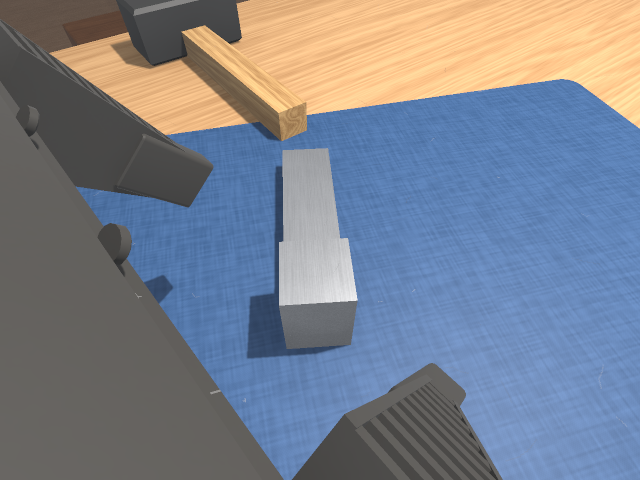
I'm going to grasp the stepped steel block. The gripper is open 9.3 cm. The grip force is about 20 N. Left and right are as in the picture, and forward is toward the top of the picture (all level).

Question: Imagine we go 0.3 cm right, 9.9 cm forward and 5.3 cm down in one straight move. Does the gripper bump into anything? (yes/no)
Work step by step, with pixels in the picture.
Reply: Path of the gripper's tip: (284, 268) to (308, 179)
Height above the table: 6.7 cm to 1.3 cm
After 6.1 cm, a finger hits the stepped steel block at (355, 289).
Answer: yes
